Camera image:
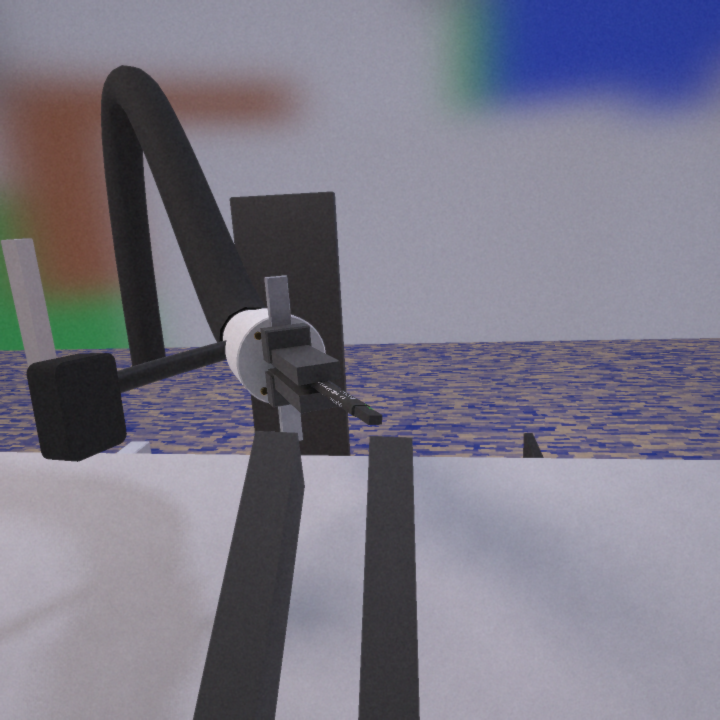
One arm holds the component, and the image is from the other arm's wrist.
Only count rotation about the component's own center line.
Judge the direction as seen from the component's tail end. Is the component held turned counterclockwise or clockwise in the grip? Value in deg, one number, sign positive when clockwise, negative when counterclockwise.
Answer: -10.4
